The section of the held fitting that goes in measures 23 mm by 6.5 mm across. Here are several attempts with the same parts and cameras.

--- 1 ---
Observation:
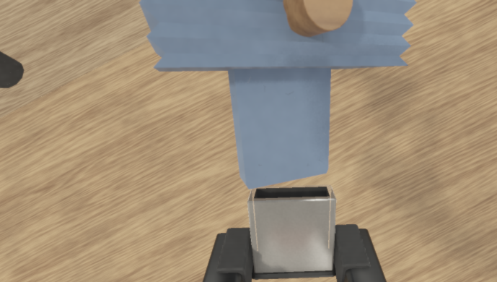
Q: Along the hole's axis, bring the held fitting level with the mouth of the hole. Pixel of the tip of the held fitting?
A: (286, 209)
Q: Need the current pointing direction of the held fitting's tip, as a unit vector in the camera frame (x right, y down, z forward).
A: [0.02, 0.93, 0.37]

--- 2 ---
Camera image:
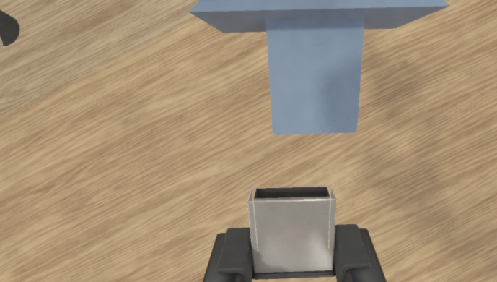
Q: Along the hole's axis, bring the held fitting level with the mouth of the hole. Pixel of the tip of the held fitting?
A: (313, 196)
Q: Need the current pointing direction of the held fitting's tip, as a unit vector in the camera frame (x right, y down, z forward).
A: [0.03, 0.93, 0.38]

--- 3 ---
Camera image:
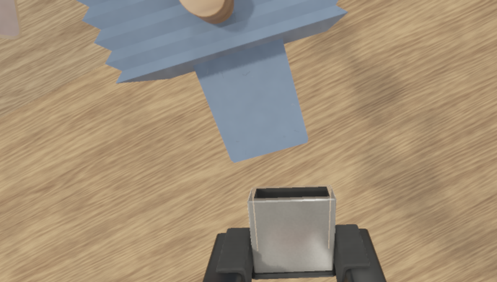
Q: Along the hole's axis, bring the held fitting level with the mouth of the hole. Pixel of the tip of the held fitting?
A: (273, 195)
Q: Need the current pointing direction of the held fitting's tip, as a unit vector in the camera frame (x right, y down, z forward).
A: [0.26, 0.88, 0.39]

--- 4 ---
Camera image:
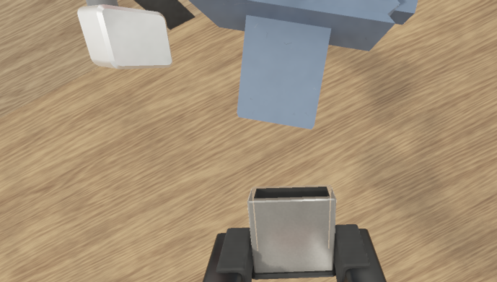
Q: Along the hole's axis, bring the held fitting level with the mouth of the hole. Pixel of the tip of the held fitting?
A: (279, 188)
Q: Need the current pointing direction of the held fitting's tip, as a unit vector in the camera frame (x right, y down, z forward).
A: [-0.16, 0.95, 0.25]

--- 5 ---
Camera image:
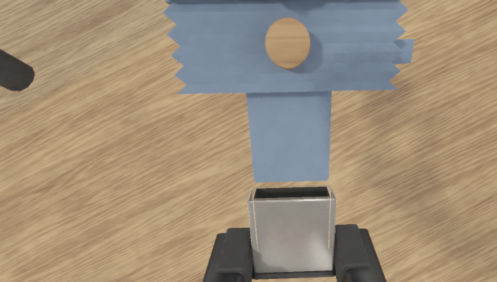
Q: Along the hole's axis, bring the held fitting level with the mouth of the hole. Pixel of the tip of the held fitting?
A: (291, 192)
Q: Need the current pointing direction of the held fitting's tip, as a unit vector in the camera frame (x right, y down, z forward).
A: [0.02, 0.93, 0.37]

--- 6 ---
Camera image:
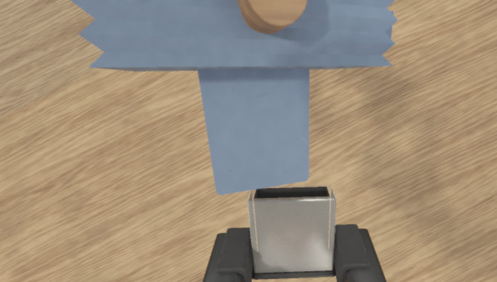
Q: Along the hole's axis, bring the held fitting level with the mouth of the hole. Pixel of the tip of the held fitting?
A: (265, 217)
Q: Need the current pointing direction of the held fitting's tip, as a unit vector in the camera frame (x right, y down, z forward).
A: [0.02, 0.93, 0.37]

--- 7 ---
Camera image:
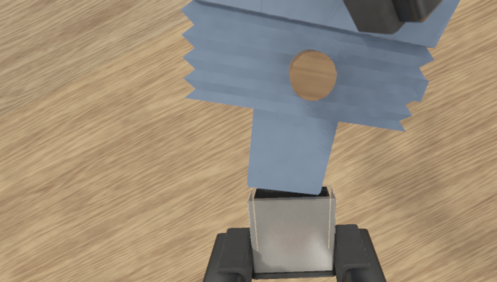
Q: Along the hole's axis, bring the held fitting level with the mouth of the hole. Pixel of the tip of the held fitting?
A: (284, 192)
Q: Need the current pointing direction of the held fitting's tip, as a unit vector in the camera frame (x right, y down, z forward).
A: [-0.17, 0.87, 0.46]

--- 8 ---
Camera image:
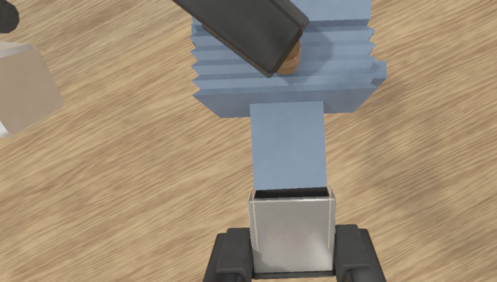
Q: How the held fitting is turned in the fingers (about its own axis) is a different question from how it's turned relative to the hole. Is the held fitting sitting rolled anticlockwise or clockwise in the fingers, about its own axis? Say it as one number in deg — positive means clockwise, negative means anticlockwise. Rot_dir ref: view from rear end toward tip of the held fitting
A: -1
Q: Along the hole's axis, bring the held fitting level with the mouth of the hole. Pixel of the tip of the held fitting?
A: (290, 192)
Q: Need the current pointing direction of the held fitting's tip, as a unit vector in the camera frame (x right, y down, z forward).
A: [0.05, 1.00, 0.00]
